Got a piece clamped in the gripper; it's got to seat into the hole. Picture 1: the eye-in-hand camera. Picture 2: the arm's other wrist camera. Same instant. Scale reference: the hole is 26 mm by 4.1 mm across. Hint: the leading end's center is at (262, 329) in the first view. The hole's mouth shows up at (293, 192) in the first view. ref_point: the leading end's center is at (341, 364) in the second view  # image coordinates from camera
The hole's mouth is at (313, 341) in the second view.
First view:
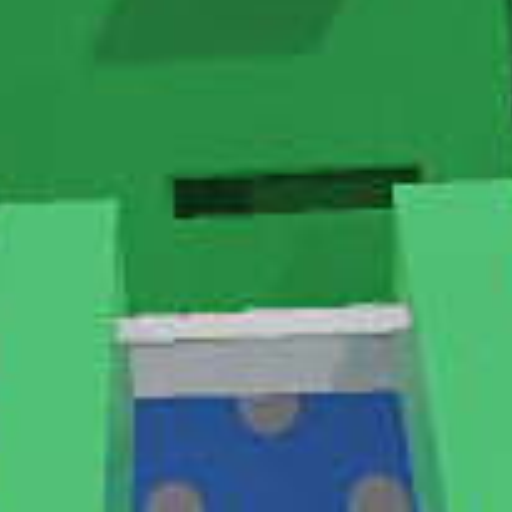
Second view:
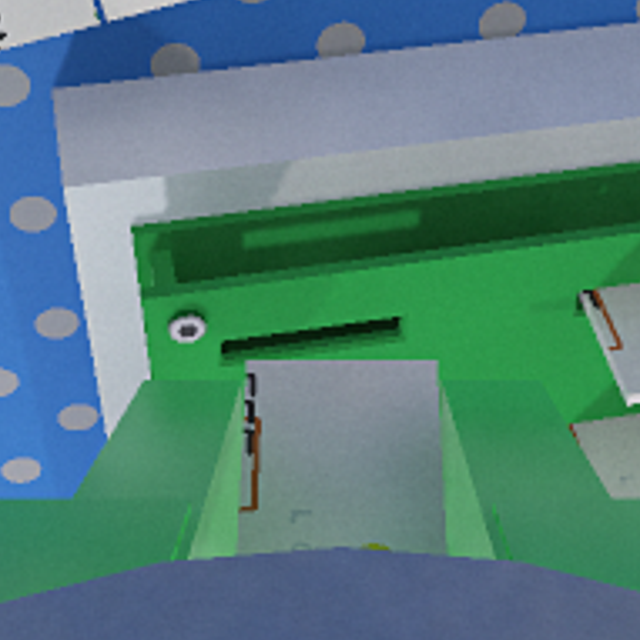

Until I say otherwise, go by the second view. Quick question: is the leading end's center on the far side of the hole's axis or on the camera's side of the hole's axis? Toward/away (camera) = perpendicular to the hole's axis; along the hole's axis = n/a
camera's side

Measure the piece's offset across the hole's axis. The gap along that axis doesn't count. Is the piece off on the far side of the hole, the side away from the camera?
No

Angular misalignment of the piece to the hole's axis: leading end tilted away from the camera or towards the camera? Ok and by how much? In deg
0°

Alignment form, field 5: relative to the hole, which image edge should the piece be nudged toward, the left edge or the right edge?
Left edge

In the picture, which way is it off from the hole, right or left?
right

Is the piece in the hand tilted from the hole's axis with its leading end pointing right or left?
right

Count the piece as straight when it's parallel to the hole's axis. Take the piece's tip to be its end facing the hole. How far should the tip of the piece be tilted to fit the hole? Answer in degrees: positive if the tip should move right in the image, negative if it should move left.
-12°

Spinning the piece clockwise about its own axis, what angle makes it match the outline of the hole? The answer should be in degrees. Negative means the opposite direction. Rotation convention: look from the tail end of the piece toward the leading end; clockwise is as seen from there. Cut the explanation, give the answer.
1
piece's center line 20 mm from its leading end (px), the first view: (262, 326)
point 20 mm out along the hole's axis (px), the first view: (254, 187)
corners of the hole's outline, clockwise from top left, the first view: (170, 179), (417, 166), (420, 206), (172, 218)
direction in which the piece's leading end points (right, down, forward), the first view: [0.08, 0.22, 0.97]
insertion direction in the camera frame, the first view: [0.27, 0.17, 0.95]
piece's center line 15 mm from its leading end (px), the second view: (341, 458)
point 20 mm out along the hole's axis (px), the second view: (341, 448)
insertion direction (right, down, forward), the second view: [-0.20, -0.74, 0.65]
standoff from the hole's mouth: 17.1 mm
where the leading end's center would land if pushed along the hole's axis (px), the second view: (316, 273)
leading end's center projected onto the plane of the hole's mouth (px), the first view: (295, 323)

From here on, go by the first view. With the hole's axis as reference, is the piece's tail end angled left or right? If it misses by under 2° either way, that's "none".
right

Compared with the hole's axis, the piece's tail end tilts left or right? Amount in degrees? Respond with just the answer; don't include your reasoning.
11° right
